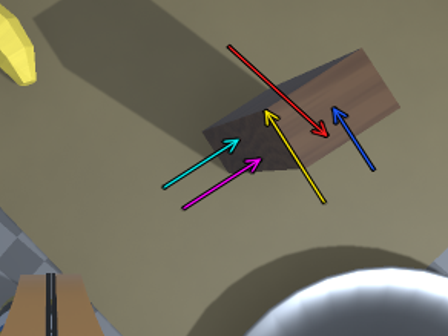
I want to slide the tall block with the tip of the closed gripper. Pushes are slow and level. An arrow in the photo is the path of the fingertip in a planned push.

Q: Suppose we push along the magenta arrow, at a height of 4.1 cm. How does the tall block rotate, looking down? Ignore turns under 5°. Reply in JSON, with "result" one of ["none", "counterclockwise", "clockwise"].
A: {"result": "counterclockwise"}

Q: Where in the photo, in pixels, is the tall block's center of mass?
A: (283, 121)

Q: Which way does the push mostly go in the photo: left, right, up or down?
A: right

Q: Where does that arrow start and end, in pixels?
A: From (183, 208) to (259, 159)
